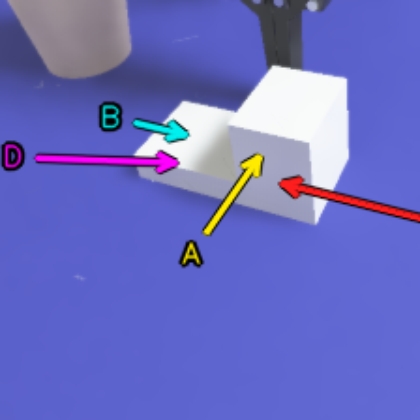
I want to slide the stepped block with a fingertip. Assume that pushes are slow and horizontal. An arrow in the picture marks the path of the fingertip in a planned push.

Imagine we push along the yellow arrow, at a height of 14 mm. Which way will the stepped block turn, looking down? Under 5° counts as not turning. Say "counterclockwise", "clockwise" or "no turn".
no turn
